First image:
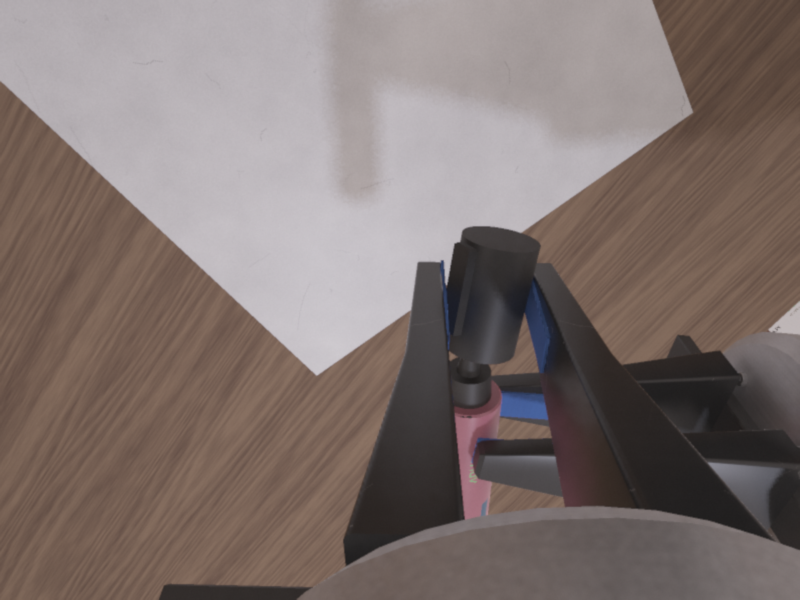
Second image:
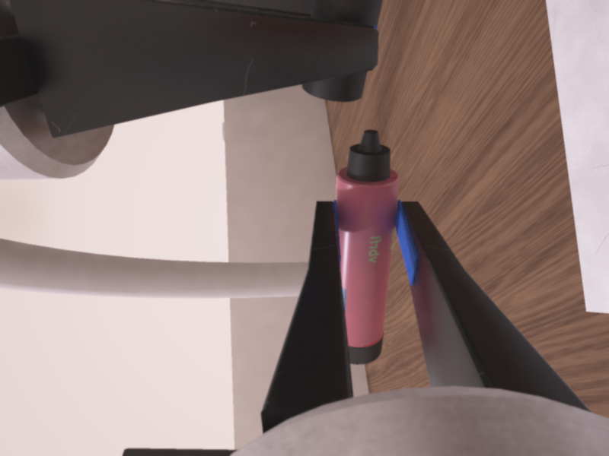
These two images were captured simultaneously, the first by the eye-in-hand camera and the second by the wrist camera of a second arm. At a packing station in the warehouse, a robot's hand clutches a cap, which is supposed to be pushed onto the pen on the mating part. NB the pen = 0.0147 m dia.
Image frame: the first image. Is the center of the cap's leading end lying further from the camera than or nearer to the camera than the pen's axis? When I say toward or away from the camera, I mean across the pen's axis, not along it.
Nearer

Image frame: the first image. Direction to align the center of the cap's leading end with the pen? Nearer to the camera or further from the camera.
Further

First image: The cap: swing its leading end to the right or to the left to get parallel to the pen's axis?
Right

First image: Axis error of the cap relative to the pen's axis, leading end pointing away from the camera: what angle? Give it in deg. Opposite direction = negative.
-9

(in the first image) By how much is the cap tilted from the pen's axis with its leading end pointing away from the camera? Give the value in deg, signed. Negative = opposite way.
-9
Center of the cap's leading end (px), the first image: [478, 346]
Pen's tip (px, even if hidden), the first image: [470, 354]
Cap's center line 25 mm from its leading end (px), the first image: [497, 256]
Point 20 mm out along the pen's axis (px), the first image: [474, 295]
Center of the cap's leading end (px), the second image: [331, 90]
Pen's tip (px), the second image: [371, 131]
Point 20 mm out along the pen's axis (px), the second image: [375, 65]
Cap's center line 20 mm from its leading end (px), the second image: [344, 21]
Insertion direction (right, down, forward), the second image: [0.00, 0.89, 0.46]
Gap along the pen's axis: 0.0125 m
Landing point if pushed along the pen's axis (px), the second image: [330, 130]
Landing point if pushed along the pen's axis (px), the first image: [474, 383]
